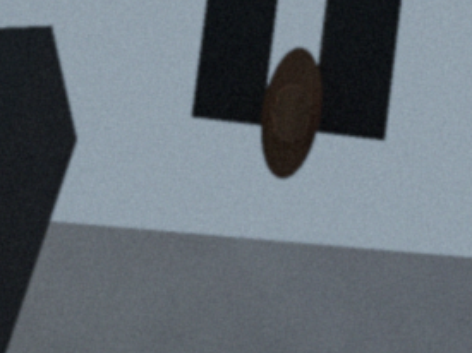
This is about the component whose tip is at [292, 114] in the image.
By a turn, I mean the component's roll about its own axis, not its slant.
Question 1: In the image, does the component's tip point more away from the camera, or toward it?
toward
